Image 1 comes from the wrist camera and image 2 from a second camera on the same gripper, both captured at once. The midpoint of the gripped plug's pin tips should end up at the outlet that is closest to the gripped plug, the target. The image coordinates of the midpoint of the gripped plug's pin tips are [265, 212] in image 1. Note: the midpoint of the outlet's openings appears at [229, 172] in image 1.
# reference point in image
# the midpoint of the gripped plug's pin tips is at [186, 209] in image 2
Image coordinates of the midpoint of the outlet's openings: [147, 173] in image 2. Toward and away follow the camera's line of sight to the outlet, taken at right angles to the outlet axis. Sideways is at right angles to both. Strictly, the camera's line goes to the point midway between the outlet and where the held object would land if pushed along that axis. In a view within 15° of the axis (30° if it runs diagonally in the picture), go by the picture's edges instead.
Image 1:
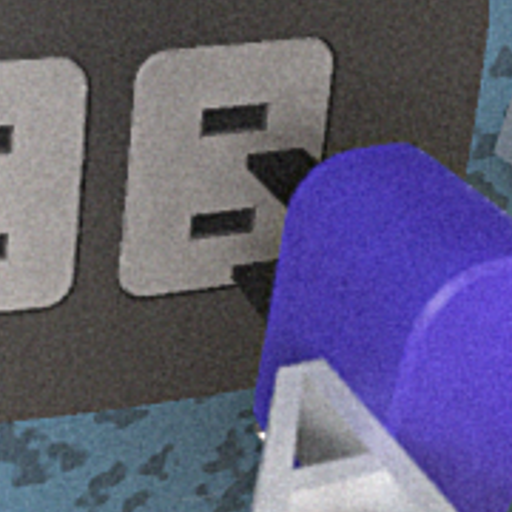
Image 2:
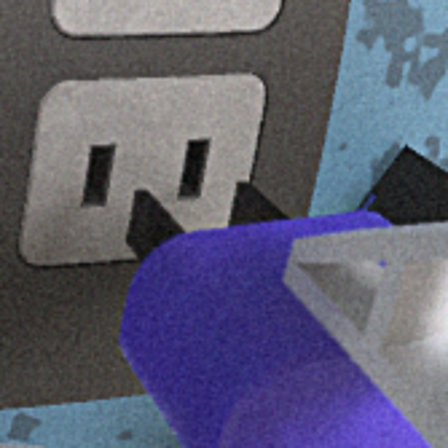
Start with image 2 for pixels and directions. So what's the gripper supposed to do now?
It's lined up and straight, so guide it straight in.
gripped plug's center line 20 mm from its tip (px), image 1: [354, 307]
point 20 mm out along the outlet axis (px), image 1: [307, 255]
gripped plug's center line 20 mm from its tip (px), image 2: [270, 300]
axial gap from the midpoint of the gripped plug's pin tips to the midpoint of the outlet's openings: 10.6 mm
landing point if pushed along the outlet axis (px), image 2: [149, 170]
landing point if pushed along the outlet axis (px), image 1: [226, 171]
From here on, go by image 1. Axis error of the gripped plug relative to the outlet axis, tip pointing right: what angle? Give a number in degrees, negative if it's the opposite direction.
0
